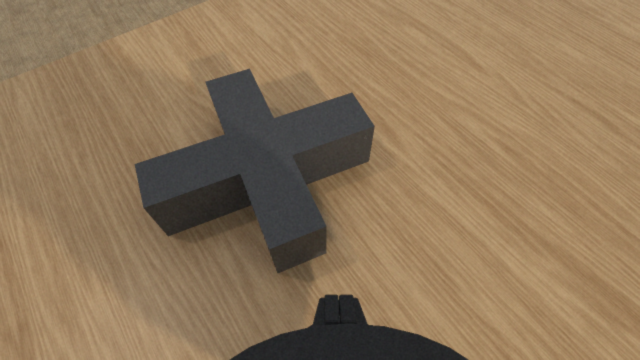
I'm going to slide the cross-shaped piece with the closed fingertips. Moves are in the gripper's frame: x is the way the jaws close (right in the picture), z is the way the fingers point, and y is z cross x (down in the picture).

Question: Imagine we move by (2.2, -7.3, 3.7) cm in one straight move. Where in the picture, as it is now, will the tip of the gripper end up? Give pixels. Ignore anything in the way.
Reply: (387, 117)

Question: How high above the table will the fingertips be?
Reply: 5.2 cm

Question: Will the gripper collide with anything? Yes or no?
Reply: No

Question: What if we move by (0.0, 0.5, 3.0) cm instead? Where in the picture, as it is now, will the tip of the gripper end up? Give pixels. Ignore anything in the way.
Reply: (336, 290)

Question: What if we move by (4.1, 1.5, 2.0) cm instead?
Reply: (431, 324)

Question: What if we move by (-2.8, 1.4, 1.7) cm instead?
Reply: (271, 324)

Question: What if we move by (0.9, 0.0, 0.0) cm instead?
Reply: (363, 319)

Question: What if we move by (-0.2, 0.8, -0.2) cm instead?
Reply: (333, 343)

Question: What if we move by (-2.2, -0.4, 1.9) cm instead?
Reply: (286, 283)
